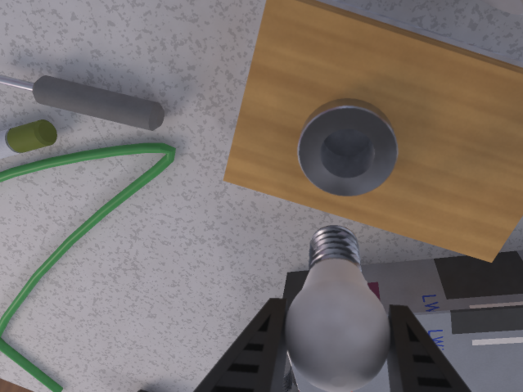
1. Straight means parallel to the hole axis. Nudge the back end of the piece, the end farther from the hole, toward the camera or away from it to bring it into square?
Toward the camera

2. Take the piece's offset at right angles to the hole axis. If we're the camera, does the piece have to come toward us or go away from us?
toward us

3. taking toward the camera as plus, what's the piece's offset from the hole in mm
-24.9 mm

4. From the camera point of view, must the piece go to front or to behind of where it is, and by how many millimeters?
To front, 24.9 mm

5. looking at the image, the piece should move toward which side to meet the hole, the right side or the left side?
the right side

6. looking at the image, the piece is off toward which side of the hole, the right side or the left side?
the left side

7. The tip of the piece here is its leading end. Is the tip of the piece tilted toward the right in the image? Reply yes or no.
no

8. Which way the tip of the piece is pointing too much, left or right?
It points too much to the left.

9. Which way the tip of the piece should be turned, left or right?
It should be turned to the right.
